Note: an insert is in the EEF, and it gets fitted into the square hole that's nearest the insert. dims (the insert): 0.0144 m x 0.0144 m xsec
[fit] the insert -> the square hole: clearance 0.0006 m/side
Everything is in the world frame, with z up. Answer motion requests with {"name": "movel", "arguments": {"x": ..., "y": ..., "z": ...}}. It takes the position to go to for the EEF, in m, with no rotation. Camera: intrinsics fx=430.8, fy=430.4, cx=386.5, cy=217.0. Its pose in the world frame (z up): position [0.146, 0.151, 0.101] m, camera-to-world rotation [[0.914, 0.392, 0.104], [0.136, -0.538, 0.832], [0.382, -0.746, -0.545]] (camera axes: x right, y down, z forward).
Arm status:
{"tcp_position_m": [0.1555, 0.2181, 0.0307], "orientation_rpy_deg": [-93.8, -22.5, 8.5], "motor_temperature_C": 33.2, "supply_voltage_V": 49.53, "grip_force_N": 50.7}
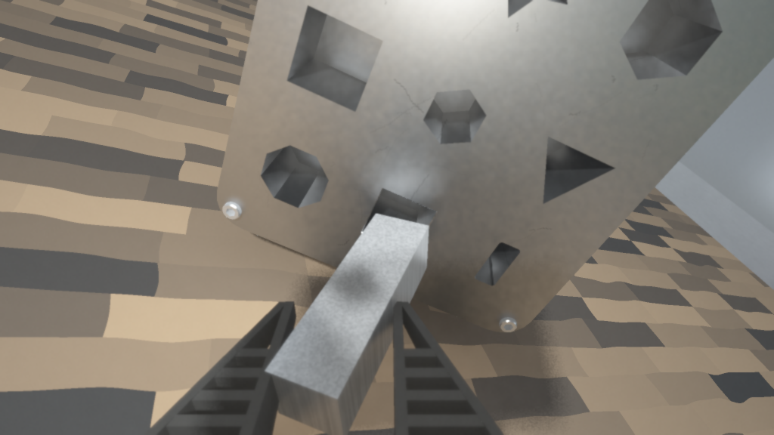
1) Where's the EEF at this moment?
[0.1555, 0.2181, 0.0307]
